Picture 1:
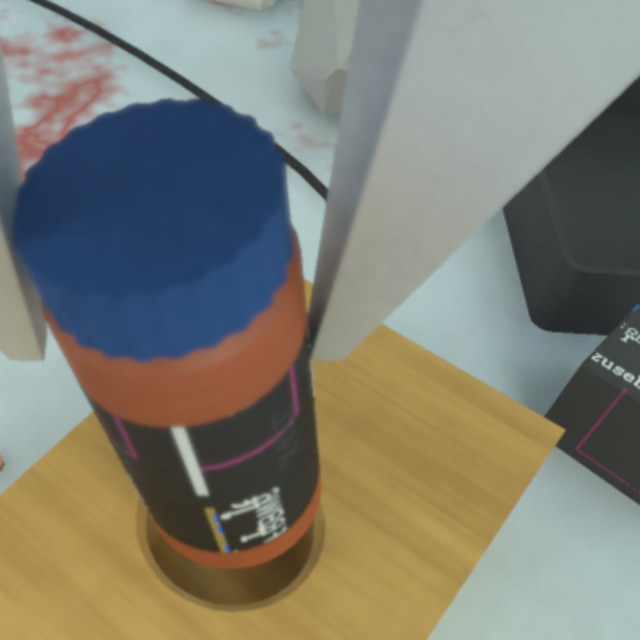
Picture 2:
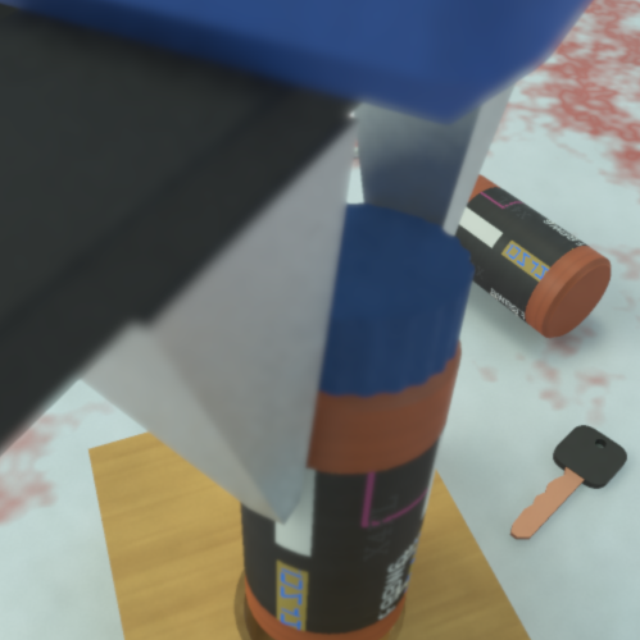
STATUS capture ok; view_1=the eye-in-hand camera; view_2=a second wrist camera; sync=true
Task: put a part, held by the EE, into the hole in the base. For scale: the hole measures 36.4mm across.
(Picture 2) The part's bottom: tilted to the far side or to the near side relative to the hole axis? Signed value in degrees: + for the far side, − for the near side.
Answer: -10.3
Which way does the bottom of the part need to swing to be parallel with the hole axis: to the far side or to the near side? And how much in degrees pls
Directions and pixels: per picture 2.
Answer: 10.3° to the far side
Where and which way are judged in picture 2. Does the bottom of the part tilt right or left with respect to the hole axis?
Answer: Left
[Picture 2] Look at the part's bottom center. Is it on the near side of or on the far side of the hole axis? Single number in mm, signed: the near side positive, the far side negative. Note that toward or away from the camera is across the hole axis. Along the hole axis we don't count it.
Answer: 1.4
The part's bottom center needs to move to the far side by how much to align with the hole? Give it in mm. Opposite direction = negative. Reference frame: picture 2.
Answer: 1.4
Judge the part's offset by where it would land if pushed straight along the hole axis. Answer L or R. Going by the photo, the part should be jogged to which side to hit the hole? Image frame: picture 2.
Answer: L
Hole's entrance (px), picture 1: (230, 518)
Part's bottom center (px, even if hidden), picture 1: (234, 488)
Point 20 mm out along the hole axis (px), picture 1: (236, 472)
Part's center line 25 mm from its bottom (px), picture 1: (215, 427)
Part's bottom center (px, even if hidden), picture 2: (325, 587)
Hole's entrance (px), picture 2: (320, 598)
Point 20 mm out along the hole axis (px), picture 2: (317, 561)
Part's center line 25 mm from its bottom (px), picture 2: (331, 515)
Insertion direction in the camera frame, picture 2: [0.00, 0.59, 0.81]
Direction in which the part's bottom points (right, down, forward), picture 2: [-0.07, 0.73, 0.68]
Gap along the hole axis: 9.7 mm
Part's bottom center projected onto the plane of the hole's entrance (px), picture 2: (326, 603)
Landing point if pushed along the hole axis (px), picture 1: (231, 509)
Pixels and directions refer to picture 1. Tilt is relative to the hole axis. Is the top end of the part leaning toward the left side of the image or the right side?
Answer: Left side
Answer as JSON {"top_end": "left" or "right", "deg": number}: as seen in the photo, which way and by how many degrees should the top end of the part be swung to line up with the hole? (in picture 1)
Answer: {"top_end": "right", "deg": 10.7}
